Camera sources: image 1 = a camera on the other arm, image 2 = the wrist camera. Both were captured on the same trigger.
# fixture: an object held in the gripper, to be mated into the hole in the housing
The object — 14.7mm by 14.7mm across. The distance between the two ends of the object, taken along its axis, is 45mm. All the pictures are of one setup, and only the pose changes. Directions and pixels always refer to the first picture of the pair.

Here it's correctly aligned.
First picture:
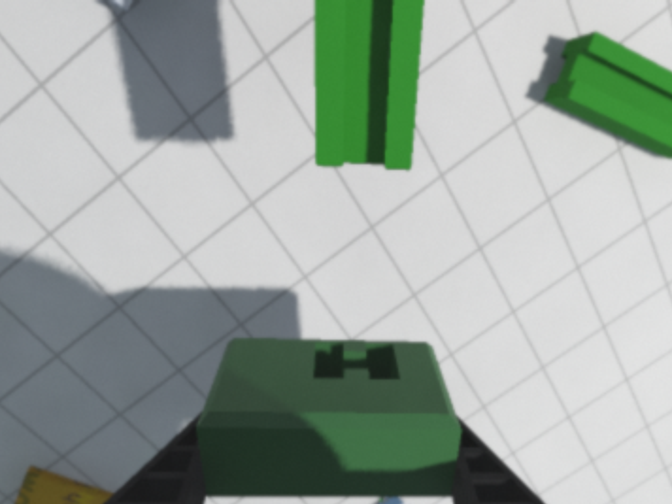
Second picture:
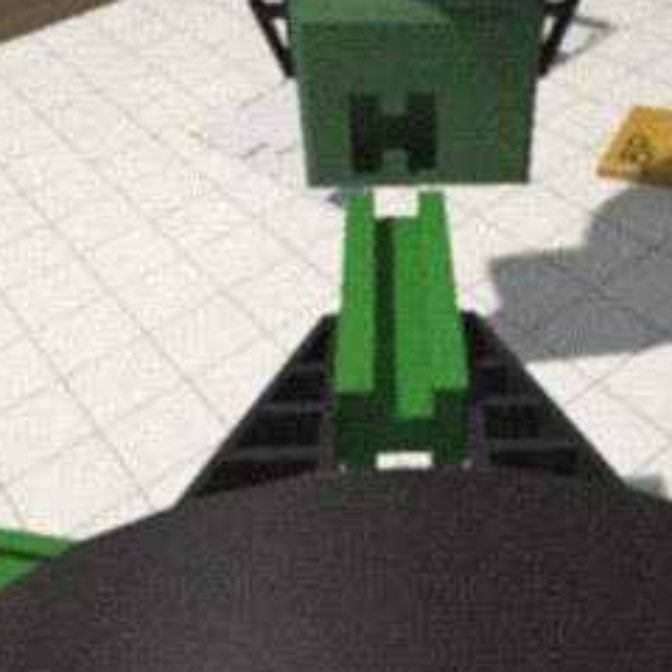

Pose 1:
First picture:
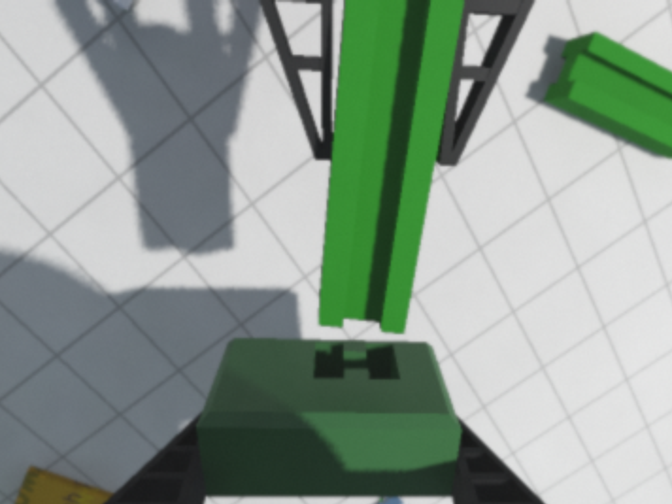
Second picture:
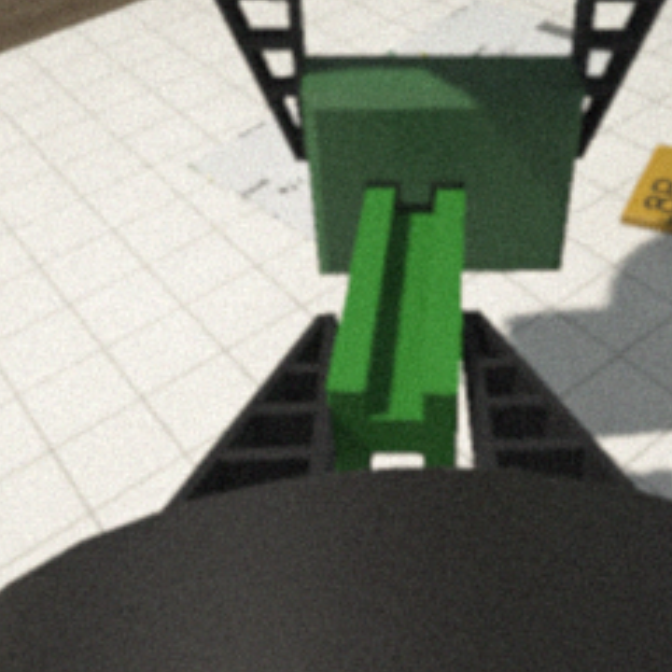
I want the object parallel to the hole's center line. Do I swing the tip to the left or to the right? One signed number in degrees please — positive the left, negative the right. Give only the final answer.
-5
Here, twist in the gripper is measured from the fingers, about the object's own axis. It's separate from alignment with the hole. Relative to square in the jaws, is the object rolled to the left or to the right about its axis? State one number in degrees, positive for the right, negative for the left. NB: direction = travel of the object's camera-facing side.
0
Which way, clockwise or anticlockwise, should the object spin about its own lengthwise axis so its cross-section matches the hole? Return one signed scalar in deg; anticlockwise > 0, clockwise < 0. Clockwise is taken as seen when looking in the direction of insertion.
0
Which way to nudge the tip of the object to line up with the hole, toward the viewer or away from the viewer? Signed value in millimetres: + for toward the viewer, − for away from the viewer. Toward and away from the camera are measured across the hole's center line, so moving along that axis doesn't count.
-5.8
